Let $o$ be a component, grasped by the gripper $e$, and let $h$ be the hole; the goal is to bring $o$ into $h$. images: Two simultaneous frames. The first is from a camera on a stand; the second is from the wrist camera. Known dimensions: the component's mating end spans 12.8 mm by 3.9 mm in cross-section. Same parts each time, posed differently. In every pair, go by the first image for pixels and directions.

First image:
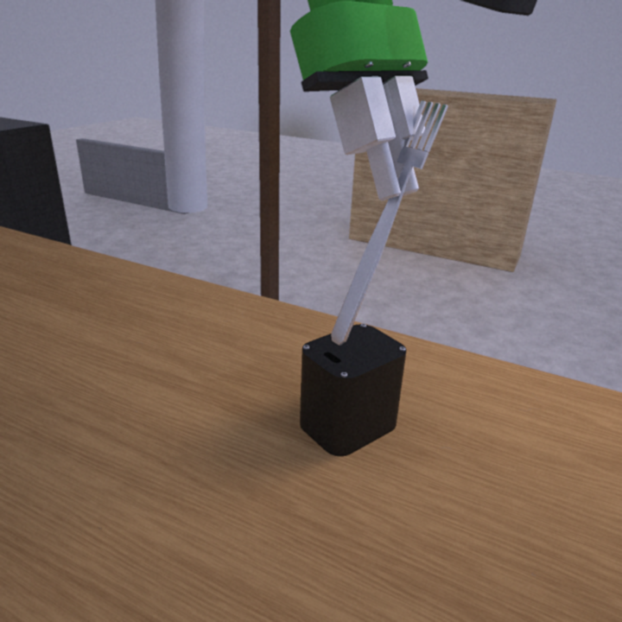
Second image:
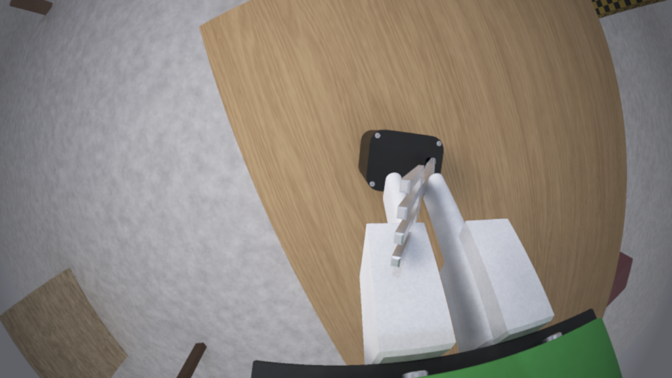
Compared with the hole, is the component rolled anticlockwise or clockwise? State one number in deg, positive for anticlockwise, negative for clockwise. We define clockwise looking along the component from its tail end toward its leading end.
3

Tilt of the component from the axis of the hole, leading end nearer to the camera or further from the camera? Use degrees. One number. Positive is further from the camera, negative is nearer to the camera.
-17

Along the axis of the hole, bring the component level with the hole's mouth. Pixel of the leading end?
(335,358)

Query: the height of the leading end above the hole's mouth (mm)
11.9 mm

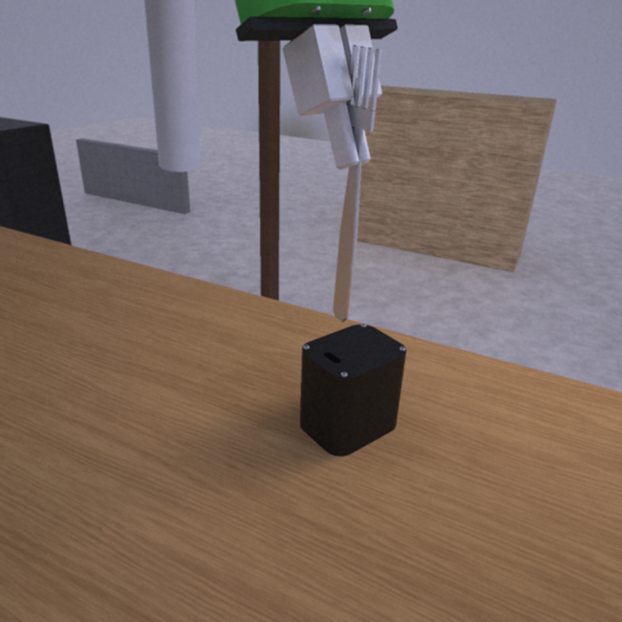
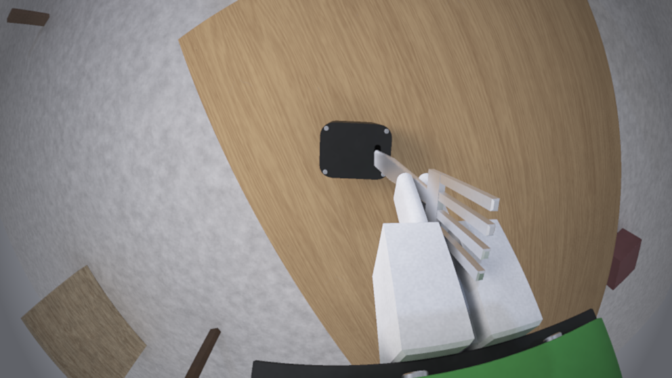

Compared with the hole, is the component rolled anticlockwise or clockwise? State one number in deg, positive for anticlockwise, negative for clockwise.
2

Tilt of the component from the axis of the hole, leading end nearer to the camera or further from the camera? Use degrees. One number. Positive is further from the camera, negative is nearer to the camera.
4

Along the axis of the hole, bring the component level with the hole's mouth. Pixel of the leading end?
(337,355)

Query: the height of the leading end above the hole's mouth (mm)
27.5 mm

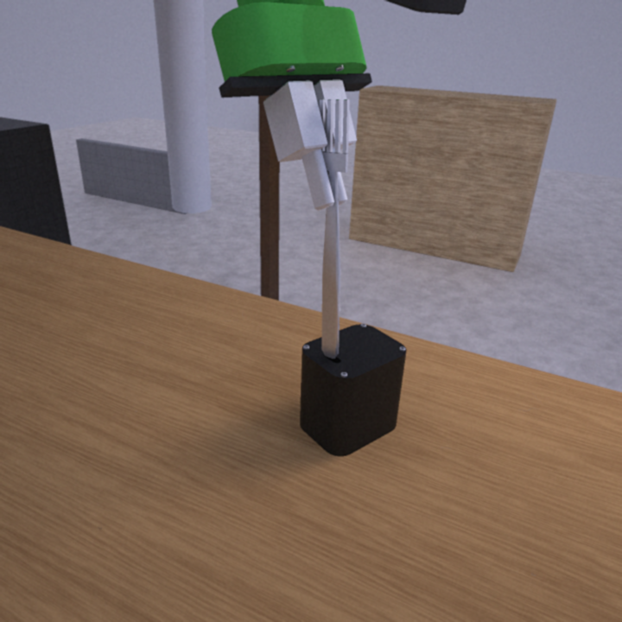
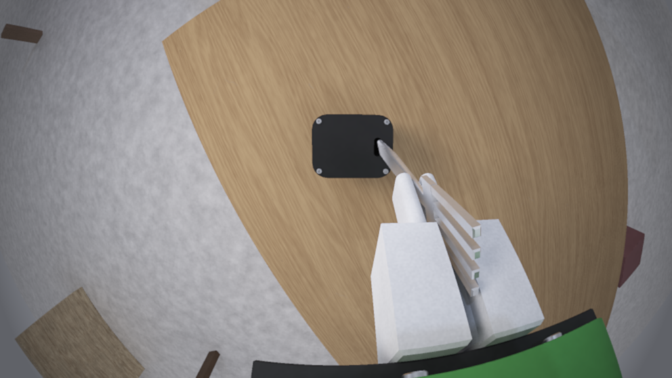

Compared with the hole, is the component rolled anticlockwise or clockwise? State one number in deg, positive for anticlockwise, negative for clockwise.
14

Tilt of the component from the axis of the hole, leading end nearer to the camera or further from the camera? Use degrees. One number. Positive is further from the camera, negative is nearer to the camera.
-5

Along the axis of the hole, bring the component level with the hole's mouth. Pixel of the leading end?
(329,358)

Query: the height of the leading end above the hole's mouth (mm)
1.5 mm

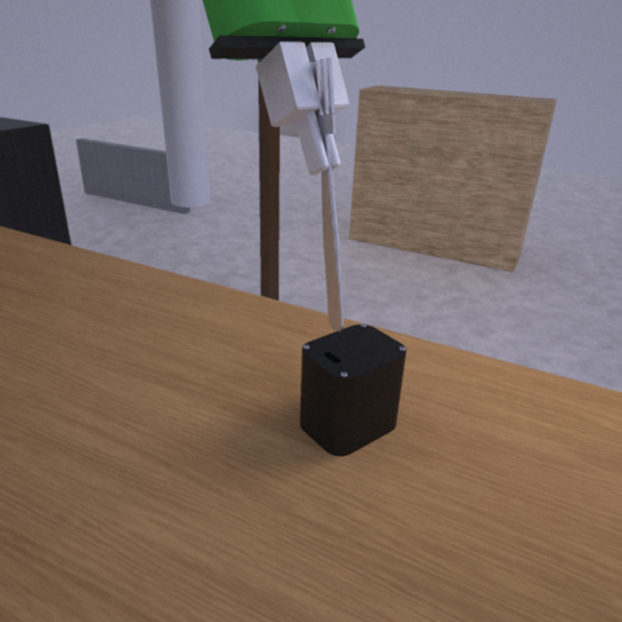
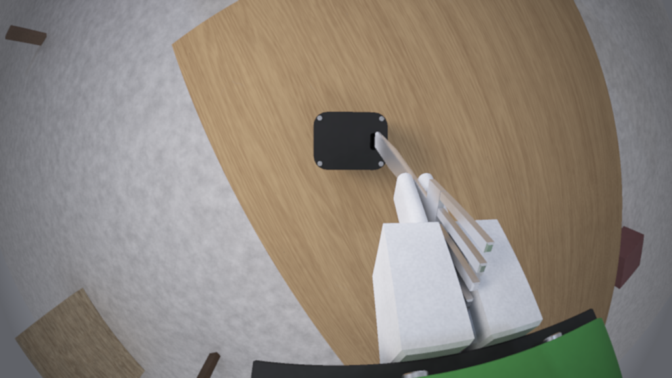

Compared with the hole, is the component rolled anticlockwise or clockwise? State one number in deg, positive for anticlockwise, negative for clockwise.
0

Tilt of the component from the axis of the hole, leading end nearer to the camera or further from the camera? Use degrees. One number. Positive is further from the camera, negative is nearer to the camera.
-8

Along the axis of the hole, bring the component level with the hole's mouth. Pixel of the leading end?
(334,358)

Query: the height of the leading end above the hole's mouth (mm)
21.9 mm
